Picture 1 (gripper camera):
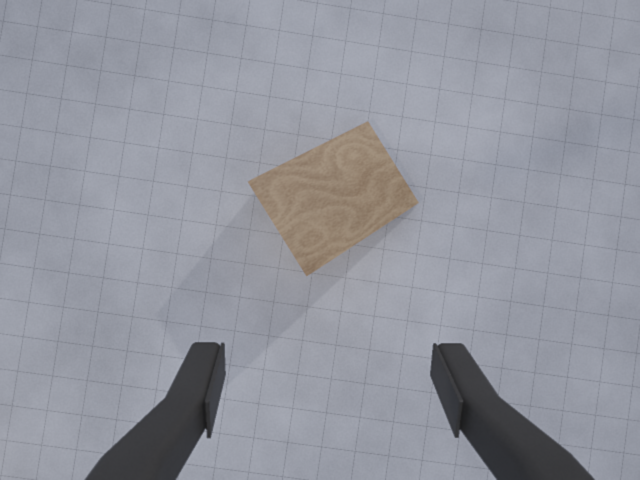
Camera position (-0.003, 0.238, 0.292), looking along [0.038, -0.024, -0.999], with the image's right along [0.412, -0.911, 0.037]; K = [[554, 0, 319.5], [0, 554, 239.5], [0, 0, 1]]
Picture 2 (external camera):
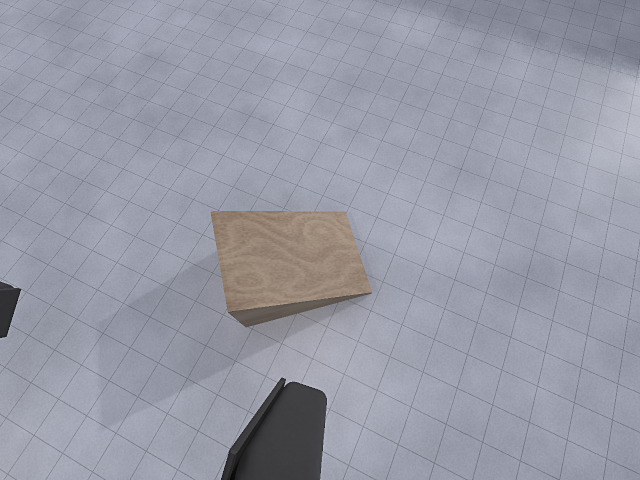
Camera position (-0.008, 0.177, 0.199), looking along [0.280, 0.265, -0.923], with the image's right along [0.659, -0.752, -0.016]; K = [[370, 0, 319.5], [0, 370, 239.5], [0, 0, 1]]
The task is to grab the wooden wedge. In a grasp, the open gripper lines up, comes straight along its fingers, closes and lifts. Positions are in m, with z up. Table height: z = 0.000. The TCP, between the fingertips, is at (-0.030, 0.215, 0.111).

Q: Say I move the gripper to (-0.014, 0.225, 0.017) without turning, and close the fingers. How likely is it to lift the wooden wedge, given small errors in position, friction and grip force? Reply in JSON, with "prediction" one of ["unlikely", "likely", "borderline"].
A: {"prediction": "unlikely"}

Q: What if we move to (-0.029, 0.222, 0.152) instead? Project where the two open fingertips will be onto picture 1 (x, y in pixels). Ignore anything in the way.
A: (179, 375) and (446, 375)

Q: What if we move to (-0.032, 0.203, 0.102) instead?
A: (258, 373) and (453, 373)

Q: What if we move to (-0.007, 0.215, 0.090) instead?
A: (259, 289) and (443, 290)

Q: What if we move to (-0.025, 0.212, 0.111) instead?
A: (240, 348) and (446, 349)
